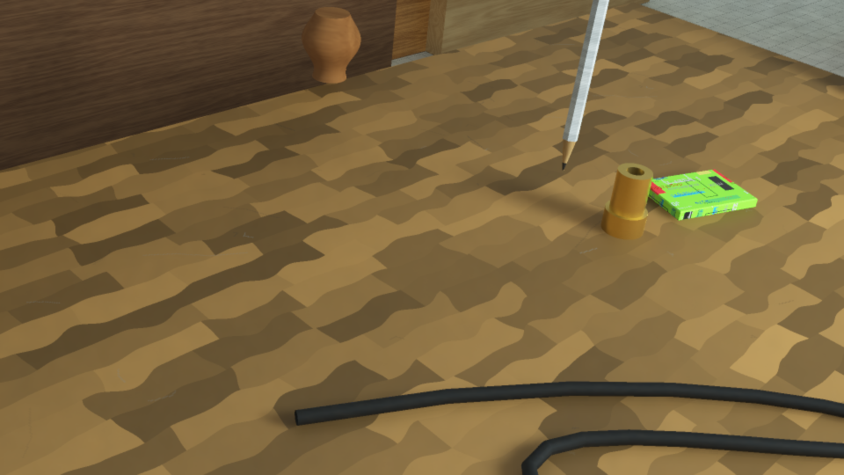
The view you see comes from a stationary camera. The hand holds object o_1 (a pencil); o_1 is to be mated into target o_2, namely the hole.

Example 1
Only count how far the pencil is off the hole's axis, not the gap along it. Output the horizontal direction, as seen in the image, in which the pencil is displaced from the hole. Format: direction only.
left
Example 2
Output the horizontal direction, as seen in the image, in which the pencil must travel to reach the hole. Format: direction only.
right
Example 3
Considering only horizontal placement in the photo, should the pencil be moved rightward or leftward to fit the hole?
It should be moved rightward.
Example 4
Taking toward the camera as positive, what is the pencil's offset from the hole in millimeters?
19.3 mm
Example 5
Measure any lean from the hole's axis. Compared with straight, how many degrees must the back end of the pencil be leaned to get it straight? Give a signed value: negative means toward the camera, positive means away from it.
-12°
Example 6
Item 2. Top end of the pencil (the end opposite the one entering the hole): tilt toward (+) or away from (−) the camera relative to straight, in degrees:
-12°
